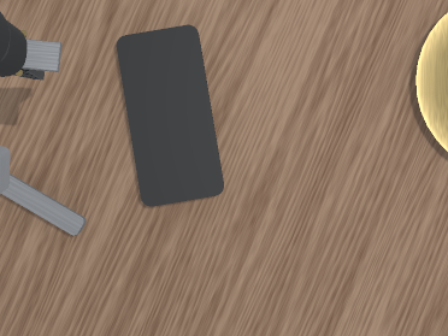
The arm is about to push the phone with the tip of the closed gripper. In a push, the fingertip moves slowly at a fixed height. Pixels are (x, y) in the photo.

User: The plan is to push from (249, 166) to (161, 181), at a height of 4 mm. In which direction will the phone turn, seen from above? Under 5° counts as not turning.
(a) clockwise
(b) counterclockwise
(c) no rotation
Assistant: a

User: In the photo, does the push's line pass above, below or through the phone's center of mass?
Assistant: Below it

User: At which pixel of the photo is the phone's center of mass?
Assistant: (170, 115)

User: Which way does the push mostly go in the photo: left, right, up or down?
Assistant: left
